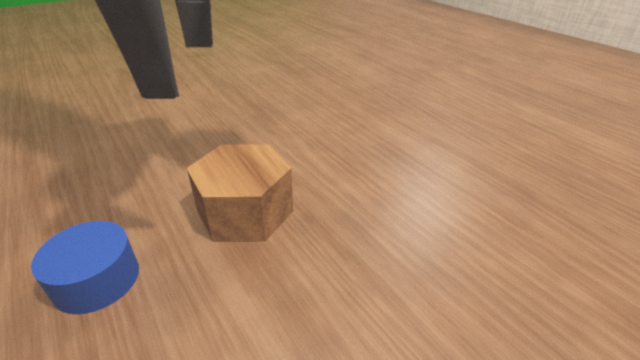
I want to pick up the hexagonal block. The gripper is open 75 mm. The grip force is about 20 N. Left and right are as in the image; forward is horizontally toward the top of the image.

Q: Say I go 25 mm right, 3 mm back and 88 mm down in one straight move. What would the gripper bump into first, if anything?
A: The hexagonal block
